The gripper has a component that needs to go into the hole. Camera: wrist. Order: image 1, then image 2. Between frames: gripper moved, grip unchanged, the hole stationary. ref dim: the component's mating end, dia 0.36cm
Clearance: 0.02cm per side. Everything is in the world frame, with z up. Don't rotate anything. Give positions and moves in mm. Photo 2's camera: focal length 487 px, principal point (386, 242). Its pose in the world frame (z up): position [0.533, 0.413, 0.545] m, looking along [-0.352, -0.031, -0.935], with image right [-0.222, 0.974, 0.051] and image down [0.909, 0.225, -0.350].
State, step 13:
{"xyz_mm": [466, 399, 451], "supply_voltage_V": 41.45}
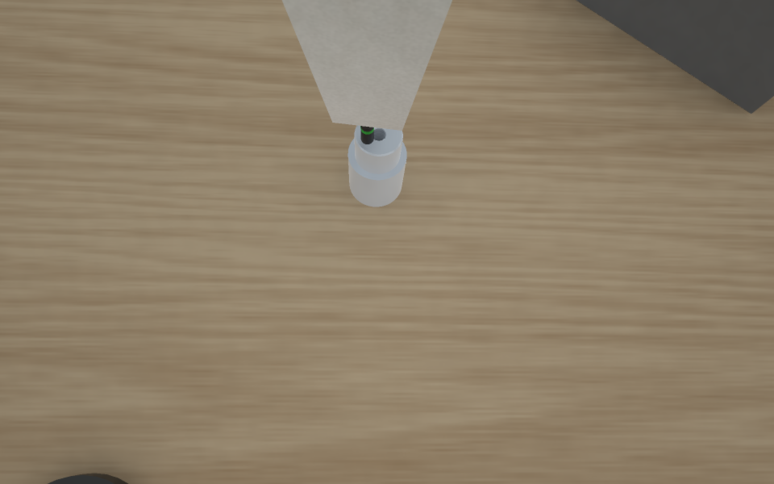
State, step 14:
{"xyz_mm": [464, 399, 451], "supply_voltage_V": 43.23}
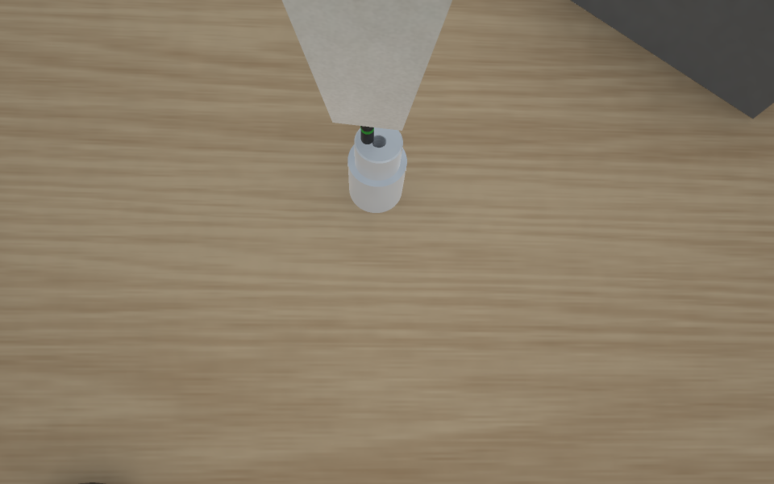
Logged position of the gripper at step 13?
[466, 399, 451]
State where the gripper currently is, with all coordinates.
[464, 399, 451]
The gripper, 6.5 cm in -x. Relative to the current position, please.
[-65, 0, 0]
